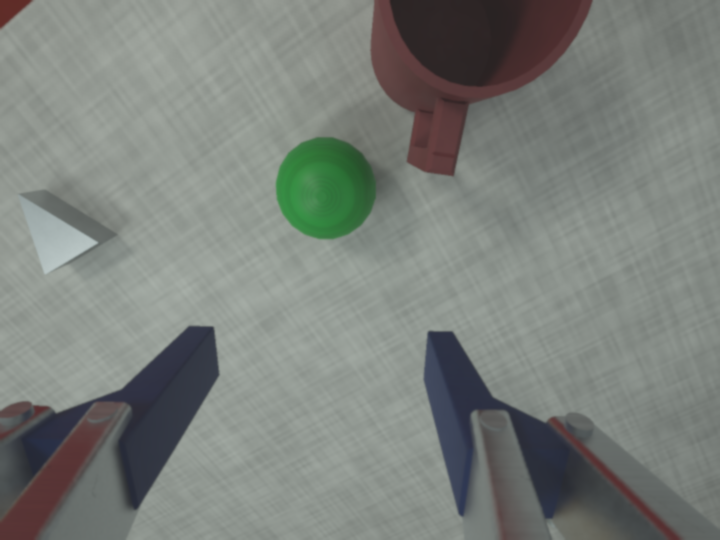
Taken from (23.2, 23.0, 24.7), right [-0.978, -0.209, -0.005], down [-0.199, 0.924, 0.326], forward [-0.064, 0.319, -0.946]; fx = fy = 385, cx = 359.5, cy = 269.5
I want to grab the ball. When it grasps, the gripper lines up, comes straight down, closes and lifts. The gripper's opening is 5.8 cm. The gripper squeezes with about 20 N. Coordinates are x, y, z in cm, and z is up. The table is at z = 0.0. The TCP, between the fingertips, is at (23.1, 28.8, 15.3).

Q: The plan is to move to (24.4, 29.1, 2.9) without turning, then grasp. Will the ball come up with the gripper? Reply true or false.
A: false

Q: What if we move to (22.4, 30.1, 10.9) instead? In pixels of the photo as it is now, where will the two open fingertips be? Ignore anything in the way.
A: (270, 324) and (416, 327)
